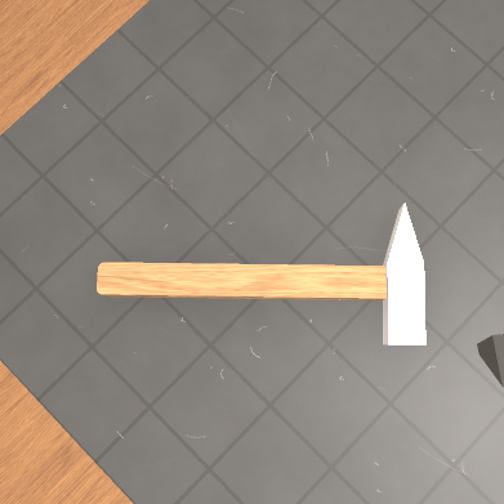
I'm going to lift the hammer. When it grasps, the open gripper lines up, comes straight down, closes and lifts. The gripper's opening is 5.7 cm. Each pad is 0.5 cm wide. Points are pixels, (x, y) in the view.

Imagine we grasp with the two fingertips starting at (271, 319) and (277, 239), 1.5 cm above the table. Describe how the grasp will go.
It swings in the fingers, since they grip too far from its center of mass.
